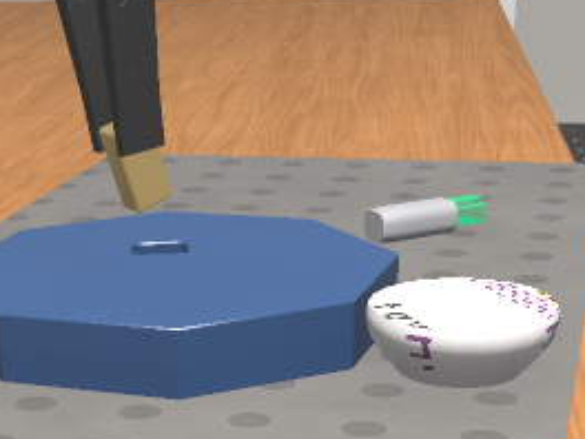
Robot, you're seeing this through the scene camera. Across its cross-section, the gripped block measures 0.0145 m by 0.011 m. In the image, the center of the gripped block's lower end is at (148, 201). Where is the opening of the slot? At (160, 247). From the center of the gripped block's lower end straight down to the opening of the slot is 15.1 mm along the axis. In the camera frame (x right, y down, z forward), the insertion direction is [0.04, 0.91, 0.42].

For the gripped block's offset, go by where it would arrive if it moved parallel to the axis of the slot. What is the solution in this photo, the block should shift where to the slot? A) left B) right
B
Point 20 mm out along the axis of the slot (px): (158, 187)

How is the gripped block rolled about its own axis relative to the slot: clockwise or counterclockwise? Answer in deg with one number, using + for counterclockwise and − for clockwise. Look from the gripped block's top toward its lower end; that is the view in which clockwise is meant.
30

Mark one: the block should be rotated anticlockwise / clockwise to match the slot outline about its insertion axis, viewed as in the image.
clockwise

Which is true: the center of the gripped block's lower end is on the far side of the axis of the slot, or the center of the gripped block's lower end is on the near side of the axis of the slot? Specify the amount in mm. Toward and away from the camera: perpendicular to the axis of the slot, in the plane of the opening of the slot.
Unclear from this view: probably between 3.0 mm to the near side and 10.0 mm to the far side. A closer look or another angle would help.

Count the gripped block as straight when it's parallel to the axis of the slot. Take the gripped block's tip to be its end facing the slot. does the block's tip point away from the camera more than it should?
yes

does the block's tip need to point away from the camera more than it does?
no
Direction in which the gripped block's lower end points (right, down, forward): [0.31, 0.78, 0.54]

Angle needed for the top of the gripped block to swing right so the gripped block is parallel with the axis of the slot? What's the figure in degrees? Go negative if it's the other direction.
15
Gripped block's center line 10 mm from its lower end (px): (139, 173)
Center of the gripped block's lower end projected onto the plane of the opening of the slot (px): (150, 246)

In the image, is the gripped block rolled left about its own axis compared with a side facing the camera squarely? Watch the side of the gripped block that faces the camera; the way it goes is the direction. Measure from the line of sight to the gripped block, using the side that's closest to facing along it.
No
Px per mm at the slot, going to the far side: 0.7
